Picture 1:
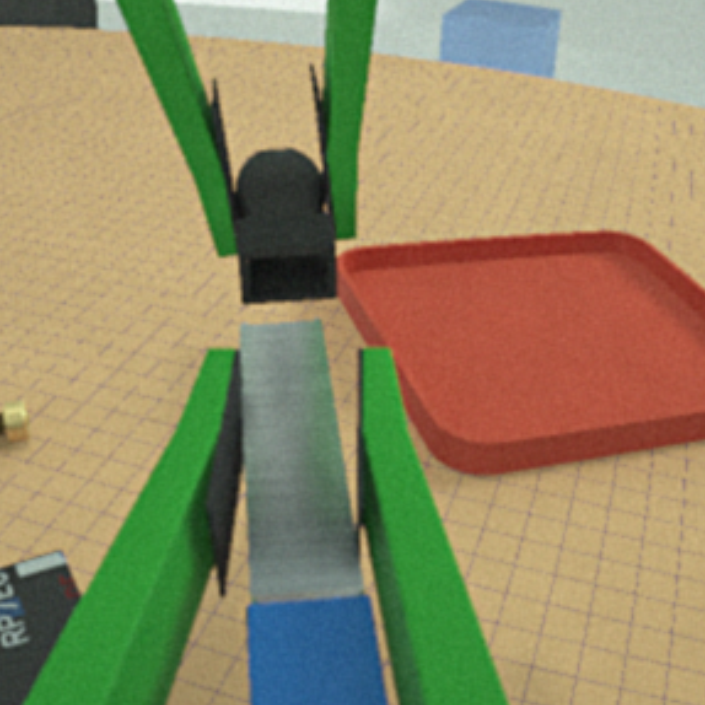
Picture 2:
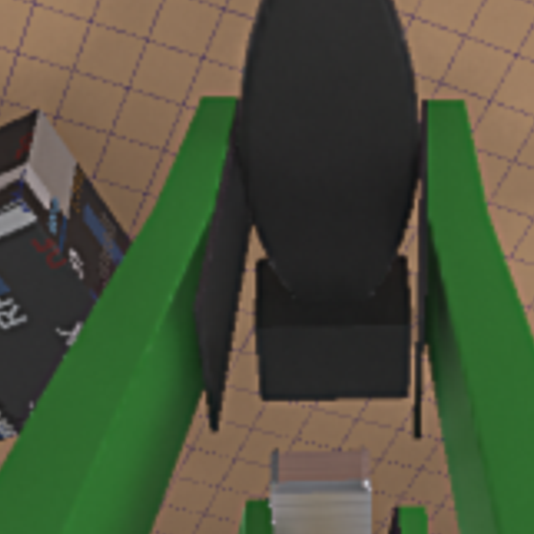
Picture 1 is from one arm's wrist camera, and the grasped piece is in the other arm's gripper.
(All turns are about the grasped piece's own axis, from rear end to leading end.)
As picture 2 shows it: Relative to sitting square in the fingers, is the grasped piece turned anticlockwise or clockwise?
anticlockwise
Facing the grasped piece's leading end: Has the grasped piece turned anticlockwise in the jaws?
no
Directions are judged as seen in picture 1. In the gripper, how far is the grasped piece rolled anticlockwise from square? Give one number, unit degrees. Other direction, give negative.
-4.5
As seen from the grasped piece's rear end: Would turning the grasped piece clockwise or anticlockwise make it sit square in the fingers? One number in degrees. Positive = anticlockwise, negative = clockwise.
-4.5
